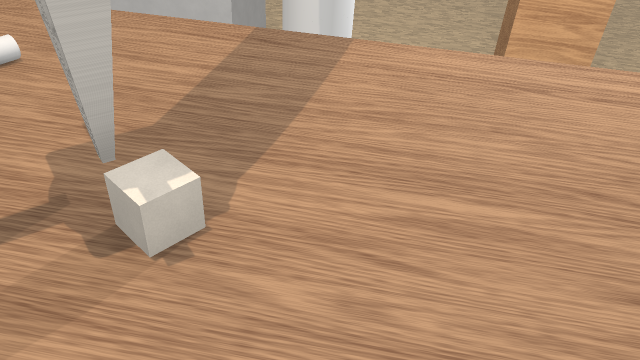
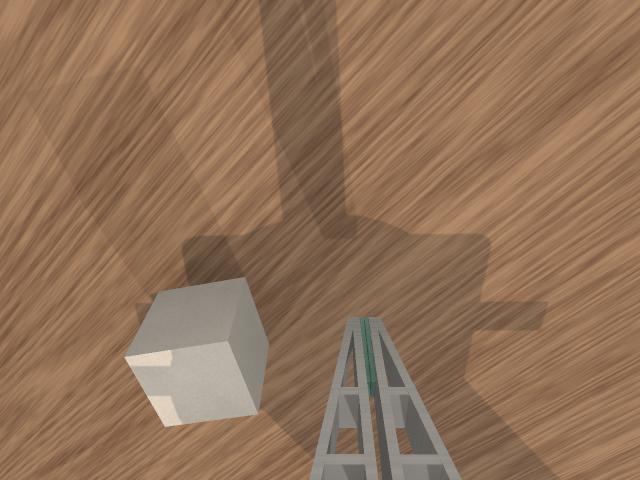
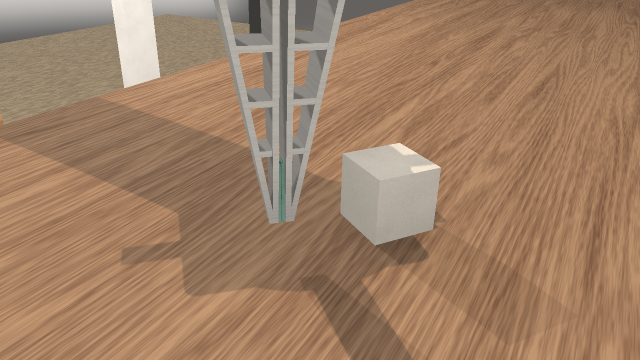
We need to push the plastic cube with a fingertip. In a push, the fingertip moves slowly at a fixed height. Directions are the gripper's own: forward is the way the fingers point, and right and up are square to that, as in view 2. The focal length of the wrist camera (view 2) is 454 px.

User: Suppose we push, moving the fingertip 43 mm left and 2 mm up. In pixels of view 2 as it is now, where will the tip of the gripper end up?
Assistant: (210, 318)

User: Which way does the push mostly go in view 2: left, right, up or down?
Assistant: left

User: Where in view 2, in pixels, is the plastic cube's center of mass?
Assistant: (206, 349)

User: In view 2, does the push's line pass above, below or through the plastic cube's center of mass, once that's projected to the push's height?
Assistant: Above it

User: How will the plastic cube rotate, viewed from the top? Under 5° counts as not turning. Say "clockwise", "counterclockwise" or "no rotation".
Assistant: counterclockwise
